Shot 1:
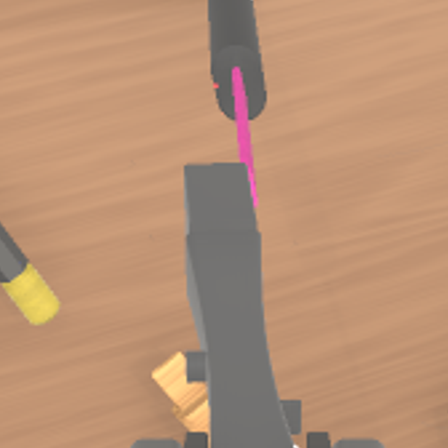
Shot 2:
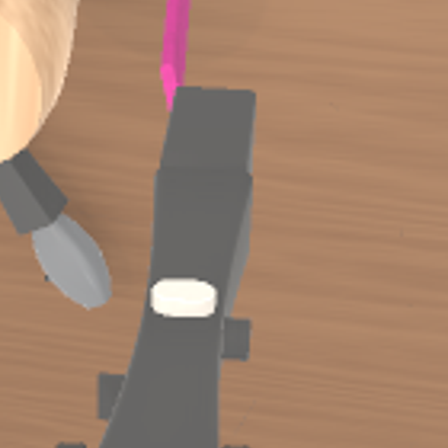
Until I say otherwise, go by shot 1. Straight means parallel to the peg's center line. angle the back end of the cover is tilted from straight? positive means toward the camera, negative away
-7°
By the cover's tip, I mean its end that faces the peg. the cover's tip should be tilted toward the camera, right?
no
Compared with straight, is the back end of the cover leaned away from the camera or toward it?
Away from the camera
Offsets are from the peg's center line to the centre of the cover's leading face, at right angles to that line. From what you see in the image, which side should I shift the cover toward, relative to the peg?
The right
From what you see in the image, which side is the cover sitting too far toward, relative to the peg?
The left
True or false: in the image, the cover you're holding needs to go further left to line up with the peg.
False
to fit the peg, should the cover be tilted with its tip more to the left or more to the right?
right
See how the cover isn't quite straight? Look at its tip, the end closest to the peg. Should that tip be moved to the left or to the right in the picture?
Right
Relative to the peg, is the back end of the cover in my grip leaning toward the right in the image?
Yes
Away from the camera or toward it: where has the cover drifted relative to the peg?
Toward it
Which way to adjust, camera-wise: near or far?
Far.
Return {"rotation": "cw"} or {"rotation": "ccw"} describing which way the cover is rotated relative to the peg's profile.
{"rotation": "cw"}
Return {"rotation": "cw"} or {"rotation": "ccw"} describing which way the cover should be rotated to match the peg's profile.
{"rotation": "ccw"}
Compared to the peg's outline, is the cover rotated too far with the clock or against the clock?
with
